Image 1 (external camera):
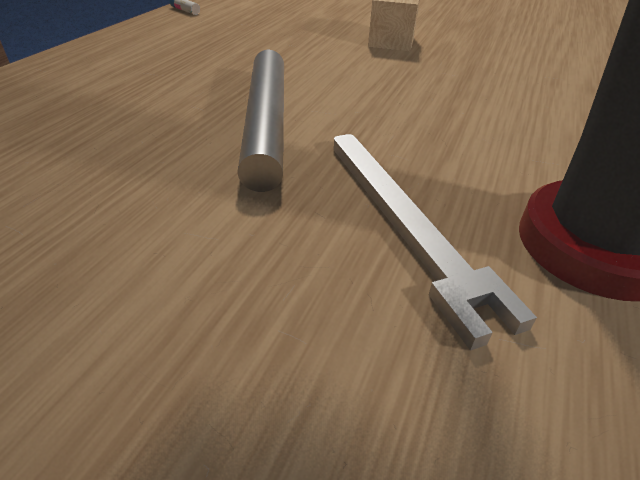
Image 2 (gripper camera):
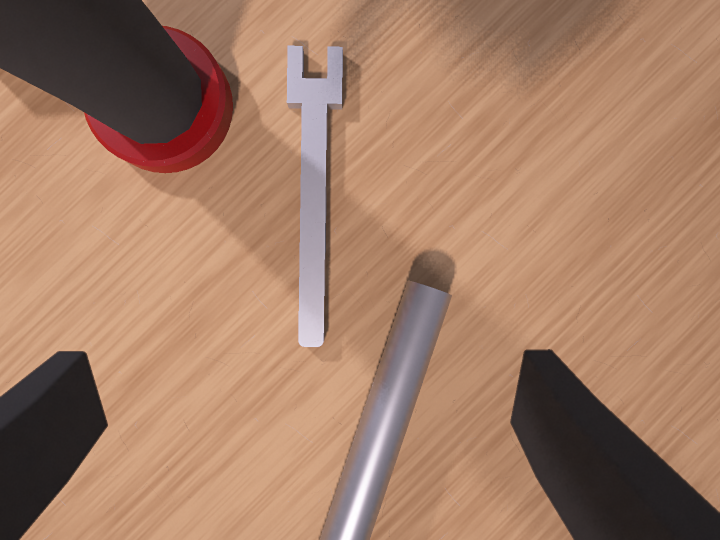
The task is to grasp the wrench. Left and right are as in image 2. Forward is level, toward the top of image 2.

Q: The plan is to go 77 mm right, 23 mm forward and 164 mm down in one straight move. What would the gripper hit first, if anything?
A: Nothing
